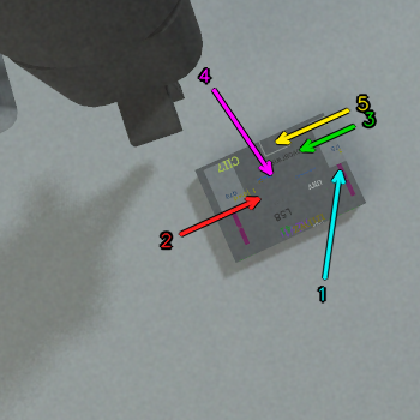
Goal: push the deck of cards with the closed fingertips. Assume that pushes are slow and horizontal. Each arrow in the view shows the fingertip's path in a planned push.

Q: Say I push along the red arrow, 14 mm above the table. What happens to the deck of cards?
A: It slides along with almost no turn.
